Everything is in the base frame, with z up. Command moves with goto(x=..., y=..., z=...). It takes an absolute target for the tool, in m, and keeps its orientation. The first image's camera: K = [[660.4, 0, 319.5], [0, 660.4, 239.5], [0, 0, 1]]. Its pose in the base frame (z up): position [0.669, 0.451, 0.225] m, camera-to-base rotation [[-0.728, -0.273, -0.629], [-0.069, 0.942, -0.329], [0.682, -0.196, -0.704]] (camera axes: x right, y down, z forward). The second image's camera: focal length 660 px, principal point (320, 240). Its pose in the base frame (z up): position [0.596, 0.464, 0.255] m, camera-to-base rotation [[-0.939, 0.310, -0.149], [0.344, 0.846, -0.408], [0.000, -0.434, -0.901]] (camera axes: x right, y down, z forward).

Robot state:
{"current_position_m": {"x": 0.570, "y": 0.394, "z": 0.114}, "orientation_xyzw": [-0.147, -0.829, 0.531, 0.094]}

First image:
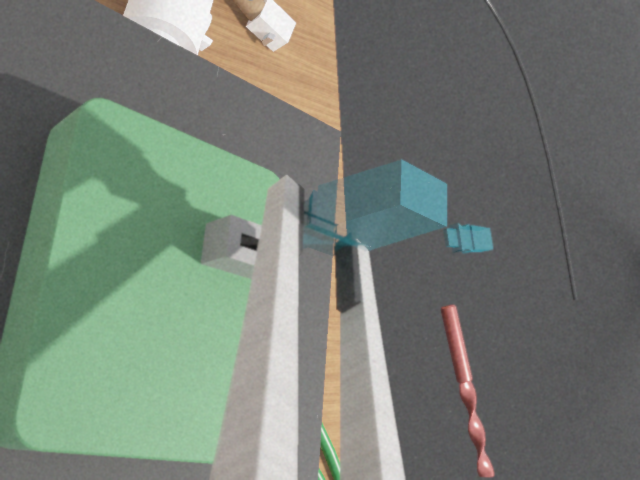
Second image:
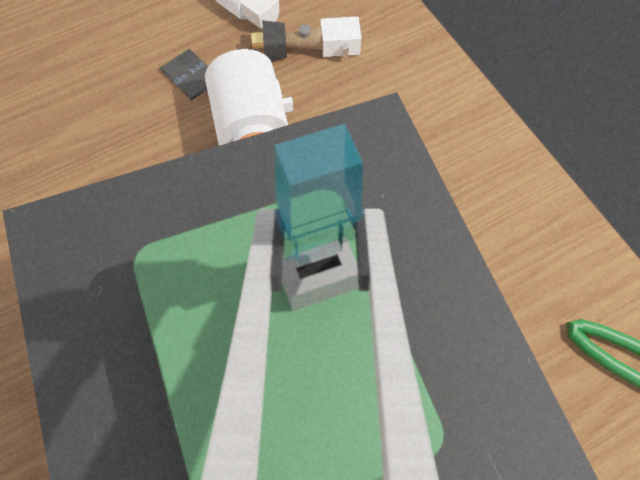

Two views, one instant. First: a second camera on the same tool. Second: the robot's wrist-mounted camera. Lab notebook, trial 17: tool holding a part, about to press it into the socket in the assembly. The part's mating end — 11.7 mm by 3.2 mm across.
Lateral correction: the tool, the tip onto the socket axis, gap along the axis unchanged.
goto(x=0.570, y=0.394, z=0.114)

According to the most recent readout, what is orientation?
[-0.147, -0.829, 0.531, 0.094]
